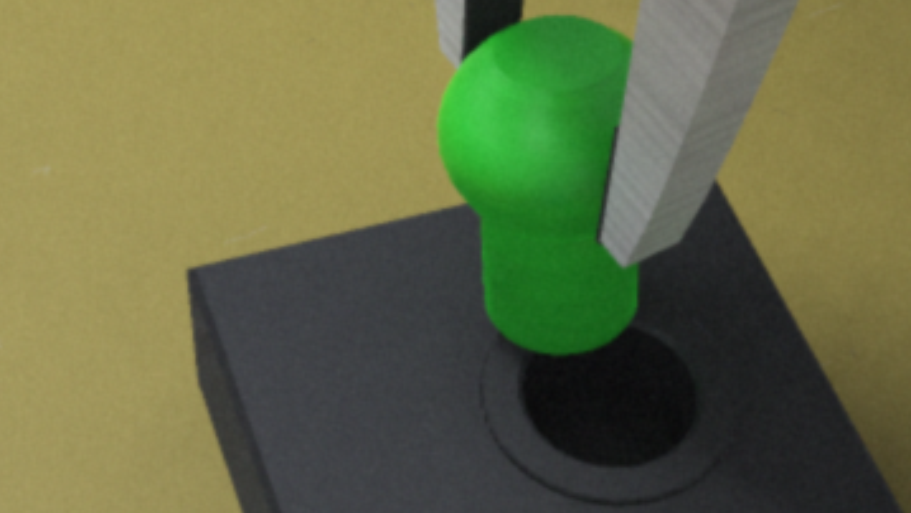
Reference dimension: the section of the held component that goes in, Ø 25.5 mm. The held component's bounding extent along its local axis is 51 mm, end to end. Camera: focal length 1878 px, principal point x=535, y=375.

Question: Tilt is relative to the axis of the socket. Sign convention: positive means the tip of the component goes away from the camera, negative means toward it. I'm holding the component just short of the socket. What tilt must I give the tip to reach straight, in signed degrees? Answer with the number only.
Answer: 8
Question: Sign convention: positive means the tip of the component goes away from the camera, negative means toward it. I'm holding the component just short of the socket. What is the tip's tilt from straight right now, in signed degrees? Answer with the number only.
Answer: -8
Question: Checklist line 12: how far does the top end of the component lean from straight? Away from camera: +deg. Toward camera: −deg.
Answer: 8°
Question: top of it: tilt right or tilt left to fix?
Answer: right
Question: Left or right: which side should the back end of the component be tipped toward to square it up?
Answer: Right
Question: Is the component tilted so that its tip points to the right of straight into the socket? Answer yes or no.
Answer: yes
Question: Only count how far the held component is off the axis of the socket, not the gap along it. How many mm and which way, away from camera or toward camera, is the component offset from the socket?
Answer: 12.8 mm away from the camera.
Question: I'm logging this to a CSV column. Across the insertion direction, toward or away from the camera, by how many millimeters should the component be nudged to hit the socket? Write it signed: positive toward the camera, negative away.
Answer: 12.8
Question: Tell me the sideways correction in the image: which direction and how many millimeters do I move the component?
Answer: Right, 10.7 mm
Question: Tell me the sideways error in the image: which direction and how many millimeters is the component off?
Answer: Left, 10.7 mm
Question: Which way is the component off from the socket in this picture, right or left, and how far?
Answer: Left, 10.7 mm
